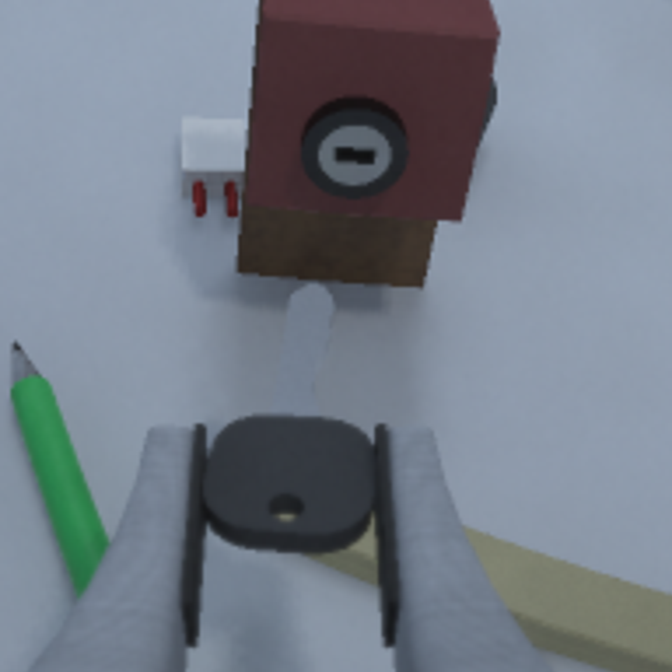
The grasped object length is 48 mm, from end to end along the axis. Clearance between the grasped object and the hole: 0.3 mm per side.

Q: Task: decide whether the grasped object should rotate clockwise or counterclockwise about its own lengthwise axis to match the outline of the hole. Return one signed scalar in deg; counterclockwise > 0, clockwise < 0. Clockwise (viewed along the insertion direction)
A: -5
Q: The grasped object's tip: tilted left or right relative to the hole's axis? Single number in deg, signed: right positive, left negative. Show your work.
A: Tip at (315, 291)
30 mm back along its center line: (297, 433)
If it were straight, that would be at (312, 446)
The difference has a component of 14.7 px left
At about 8.3 px/mm, that's 14.7 / 8.3 = 1.8 mm
Its rear end leans asin(1.8 / 30) = 3° that way, so its tip points right
Answer: 3
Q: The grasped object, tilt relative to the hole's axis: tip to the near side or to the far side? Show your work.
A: If it were straight, the grasped object would be seen about 41° from end-on
It's seen about 37° from end-on
Its rear end leans 41 - 37 = 4° to the near side, so its tip points to the far side
Answer: far side
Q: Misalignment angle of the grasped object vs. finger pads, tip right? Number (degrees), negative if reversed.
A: 5
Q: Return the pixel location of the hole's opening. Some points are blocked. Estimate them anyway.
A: (354, 155)
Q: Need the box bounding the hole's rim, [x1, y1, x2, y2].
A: [333, 146, 376, 164]
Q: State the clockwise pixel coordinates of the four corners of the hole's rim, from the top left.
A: (335, 146), (376, 149), (374, 164), (333, 161)
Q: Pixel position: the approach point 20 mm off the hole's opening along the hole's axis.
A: (357, 223)
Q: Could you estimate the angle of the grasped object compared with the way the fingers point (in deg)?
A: 8
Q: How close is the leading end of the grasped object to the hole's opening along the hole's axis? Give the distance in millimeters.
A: 38.8 mm
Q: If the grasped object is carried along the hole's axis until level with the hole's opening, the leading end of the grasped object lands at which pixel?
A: (318, 148)
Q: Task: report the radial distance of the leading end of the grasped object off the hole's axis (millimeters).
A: 6.7
